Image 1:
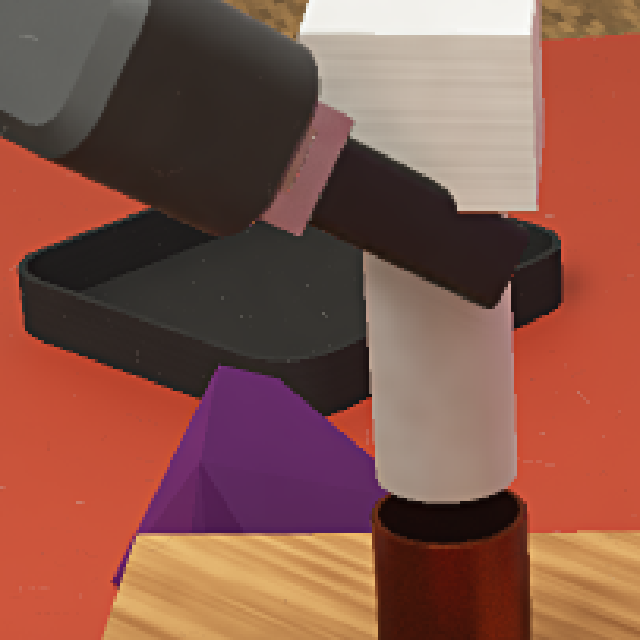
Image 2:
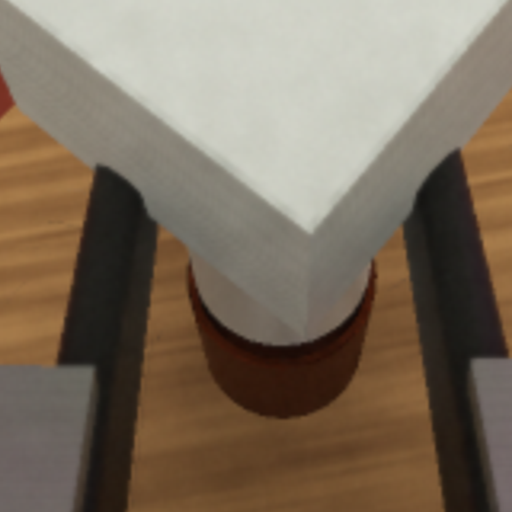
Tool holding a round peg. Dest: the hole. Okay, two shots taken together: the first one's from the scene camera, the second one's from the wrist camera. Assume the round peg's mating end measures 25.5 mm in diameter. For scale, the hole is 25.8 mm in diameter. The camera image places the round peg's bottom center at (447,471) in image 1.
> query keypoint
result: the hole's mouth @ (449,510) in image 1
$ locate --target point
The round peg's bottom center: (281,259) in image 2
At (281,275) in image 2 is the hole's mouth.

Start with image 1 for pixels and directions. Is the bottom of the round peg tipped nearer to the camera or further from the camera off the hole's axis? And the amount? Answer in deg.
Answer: 0 deg
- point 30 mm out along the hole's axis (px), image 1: (441,361)
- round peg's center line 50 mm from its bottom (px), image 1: (433,214)
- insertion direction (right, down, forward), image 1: [-0.04, 0.87, 0.49]
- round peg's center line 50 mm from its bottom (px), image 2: (278,116)
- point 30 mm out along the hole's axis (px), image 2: (280,206)
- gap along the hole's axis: 8.0 mm
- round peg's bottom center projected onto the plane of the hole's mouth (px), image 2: (281,275)
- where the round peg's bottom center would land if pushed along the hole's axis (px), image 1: (449,511)

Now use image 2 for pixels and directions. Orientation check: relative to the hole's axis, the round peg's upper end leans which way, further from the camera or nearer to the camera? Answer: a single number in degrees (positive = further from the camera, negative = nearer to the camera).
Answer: 0
